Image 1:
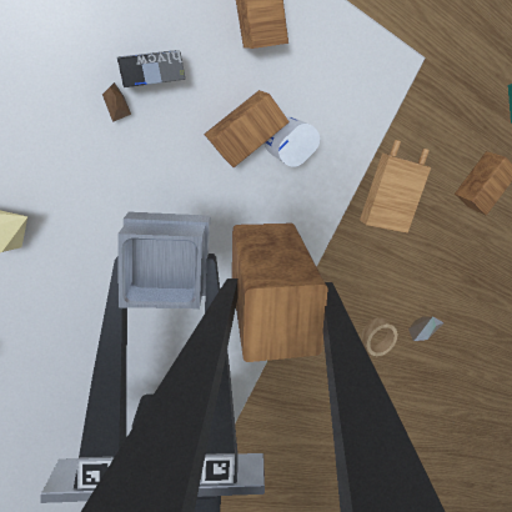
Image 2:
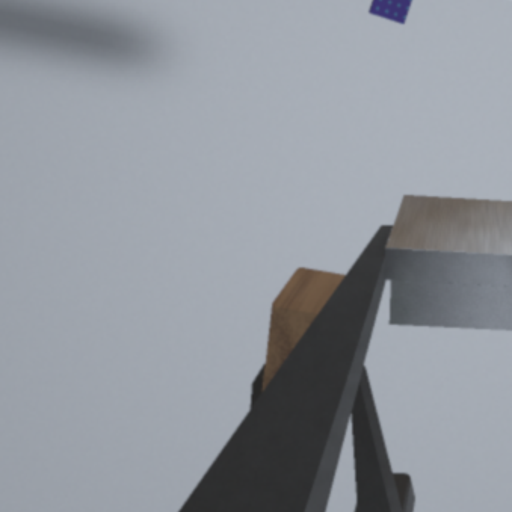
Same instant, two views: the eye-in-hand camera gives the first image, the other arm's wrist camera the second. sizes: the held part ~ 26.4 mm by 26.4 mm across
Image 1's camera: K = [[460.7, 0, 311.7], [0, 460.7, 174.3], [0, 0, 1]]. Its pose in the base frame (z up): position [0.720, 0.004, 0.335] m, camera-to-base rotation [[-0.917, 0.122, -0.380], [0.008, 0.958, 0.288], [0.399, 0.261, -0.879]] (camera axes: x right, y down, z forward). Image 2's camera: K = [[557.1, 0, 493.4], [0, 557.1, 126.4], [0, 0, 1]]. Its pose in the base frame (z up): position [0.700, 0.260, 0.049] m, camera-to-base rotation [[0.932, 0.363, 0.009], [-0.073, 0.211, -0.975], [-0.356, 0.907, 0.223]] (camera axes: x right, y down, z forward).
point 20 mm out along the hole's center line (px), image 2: (451, 349)
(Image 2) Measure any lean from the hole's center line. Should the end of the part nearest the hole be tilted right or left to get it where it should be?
left
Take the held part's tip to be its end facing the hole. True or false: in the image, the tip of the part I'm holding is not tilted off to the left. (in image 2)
True
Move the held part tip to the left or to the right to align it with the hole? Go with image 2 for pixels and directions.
right
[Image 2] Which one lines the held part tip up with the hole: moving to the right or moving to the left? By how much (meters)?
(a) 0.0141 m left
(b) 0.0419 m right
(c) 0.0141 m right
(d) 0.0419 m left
b
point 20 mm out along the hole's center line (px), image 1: (150, 295)
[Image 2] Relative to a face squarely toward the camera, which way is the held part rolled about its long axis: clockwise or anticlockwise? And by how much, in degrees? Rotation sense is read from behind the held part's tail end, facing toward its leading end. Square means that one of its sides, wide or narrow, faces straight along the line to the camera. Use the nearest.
12.6° anticlockwise
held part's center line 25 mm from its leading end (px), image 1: (272, 281)
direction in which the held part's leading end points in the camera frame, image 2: [0.19, -0.96, -0.22]
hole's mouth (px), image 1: (160, 272)
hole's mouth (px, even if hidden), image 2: (455, 293)
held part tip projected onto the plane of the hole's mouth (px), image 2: (324, 260)
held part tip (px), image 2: (323, 291)
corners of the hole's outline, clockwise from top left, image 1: (124, 239), (195, 242), (193, 303), (124, 302)
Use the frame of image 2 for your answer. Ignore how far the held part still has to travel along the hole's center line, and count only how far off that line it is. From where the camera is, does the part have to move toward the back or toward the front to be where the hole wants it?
front
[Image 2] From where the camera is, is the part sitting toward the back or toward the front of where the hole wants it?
back
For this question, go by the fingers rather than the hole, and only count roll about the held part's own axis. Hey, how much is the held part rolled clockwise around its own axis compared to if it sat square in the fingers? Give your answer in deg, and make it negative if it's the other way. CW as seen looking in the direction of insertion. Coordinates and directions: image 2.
0.0
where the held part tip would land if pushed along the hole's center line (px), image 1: (262, 241)
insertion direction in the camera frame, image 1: [-0.12, -0.26, 0.96]
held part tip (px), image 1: (263, 252)
